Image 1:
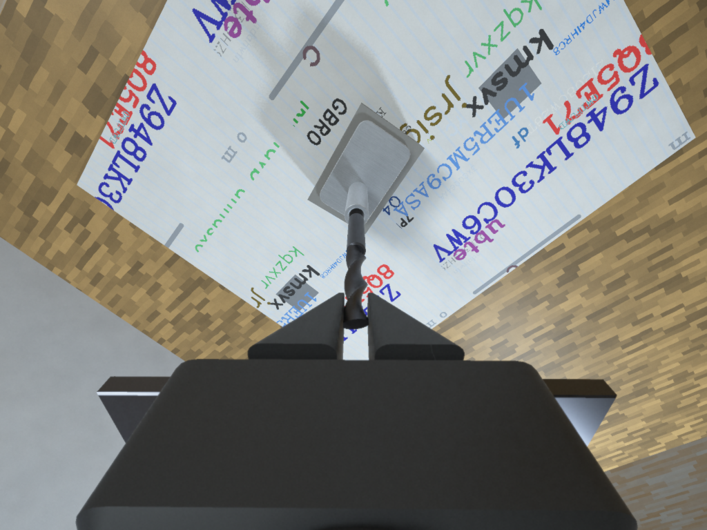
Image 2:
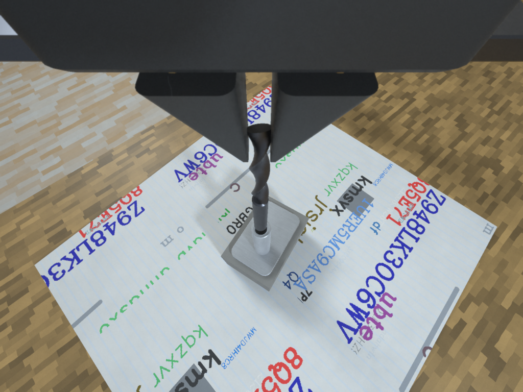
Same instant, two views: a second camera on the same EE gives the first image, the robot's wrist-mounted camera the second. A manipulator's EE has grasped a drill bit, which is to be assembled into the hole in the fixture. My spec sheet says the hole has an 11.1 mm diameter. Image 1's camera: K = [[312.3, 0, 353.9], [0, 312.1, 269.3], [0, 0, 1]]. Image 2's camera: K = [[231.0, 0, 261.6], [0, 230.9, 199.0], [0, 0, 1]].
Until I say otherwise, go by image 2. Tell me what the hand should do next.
It's lined up and straight, so guide it straight in.
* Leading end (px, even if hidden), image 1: (356, 220)
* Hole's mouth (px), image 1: (356, 216)
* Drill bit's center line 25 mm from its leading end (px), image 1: (356, 233)
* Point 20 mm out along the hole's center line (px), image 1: (355, 225)
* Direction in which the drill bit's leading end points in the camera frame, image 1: [0.01, -0.48, 0.88]
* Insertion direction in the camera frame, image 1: [0.03, -0.48, 0.88]
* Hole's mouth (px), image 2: (260, 228)
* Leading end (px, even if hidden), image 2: (260, 225)
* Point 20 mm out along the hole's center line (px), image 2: (260, 220)
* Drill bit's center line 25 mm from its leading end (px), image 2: (260, 214)
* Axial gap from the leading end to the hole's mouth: 8.7 mm
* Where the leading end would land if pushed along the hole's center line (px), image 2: (260, 228)
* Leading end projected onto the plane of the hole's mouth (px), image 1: (356, 216)
